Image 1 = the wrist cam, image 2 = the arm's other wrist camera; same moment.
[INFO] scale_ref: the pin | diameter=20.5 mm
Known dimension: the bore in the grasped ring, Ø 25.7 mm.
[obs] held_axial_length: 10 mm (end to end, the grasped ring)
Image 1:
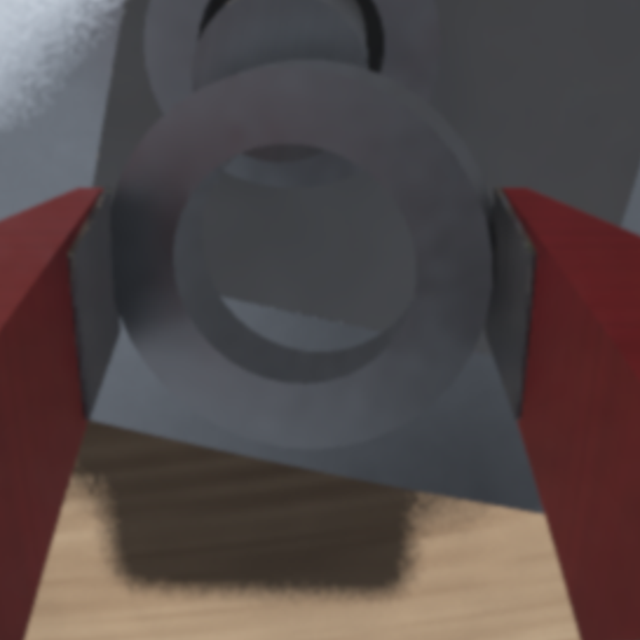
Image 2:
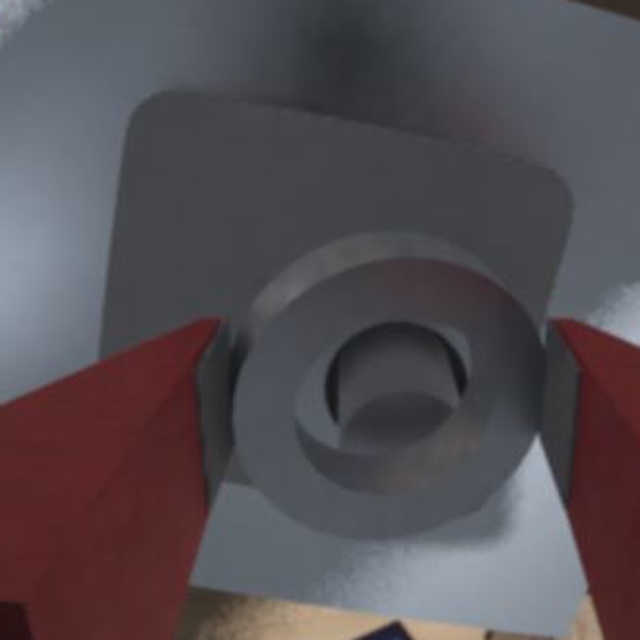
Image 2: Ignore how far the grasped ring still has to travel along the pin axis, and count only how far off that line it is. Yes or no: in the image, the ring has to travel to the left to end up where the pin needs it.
No

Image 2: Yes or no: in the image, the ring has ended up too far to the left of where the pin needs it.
Yes

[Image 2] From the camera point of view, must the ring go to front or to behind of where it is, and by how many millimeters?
To behind, 17.3 mm

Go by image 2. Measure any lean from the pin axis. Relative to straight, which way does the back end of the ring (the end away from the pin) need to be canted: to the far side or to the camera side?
Camera side

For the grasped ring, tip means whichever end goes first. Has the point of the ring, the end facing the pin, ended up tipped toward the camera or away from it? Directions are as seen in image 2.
Toward the camera
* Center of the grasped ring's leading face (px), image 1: (311, 243)
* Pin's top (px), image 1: (279, 77)
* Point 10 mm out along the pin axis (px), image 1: (272, 94)
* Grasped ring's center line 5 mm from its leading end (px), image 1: (302, 254)
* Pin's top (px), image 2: (405, 452)
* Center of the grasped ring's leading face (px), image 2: (380, 374)
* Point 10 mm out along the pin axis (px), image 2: (409, 485)
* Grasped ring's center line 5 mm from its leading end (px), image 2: (387, 392)
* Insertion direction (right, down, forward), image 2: [-0.05, -0.39, 0.92]
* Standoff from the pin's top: 9.3 mm
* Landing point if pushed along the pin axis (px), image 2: (377, 349)
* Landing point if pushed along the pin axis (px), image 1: (314, 217)

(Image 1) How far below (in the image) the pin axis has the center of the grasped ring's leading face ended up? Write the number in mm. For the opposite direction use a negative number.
+17.0
